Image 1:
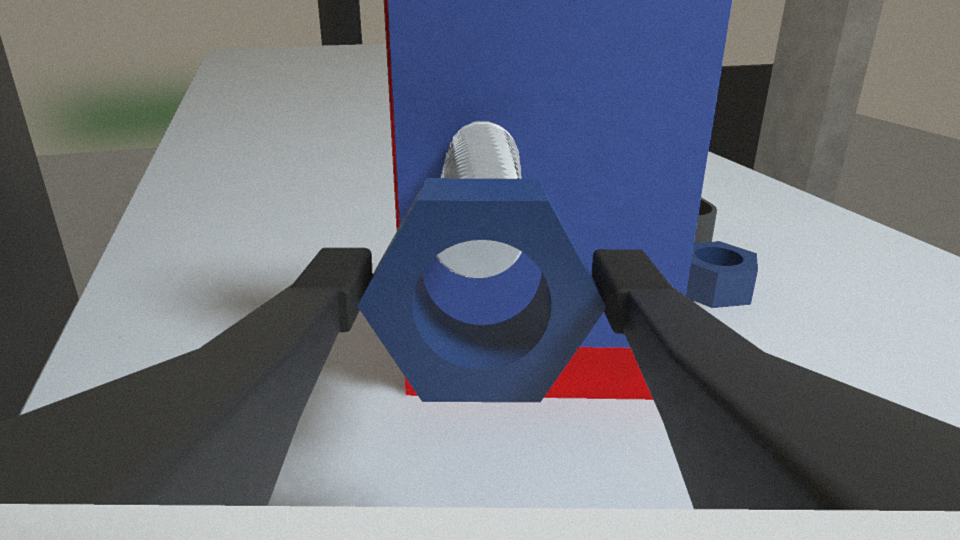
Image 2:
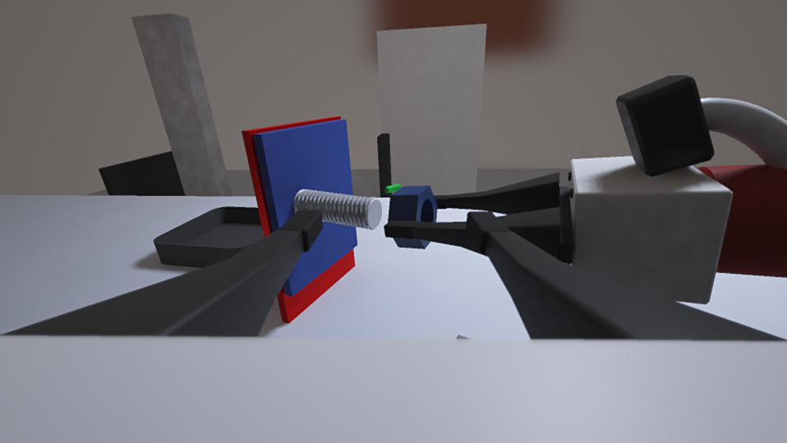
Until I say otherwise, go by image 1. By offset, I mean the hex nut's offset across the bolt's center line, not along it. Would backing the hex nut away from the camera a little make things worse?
No
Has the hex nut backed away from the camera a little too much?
No
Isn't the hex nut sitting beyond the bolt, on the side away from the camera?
No
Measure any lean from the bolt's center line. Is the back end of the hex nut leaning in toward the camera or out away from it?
toward
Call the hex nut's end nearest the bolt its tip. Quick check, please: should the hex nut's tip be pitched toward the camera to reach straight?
Yes
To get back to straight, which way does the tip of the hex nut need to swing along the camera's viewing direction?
Toward the camera
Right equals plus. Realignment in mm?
-1.5 mm
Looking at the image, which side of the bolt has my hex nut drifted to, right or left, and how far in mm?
Right, 1.5 mm
